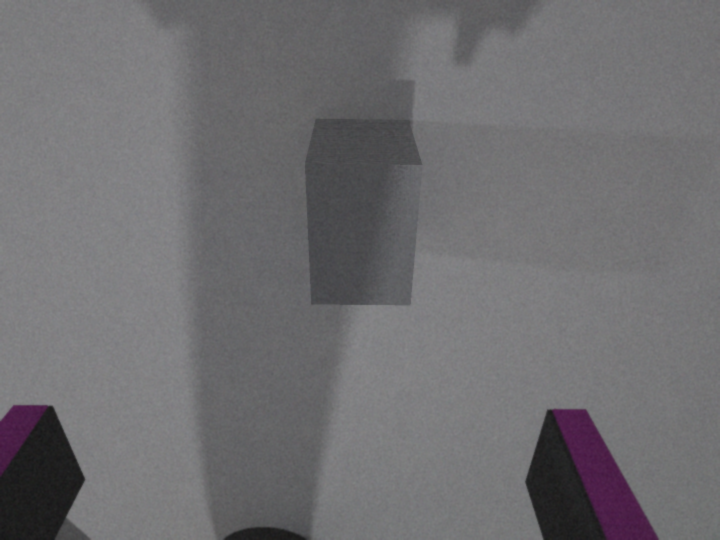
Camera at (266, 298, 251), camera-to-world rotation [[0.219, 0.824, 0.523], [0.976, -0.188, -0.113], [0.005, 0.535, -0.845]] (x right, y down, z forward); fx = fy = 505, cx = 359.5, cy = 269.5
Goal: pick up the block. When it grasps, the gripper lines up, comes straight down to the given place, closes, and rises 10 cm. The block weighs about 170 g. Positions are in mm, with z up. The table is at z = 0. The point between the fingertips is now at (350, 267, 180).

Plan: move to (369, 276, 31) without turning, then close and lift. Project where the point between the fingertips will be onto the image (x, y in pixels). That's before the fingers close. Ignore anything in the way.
(359, 211)

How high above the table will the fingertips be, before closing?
31 mm

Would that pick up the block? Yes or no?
Yes

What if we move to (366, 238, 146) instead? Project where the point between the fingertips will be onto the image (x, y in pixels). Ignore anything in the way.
(232, 400)
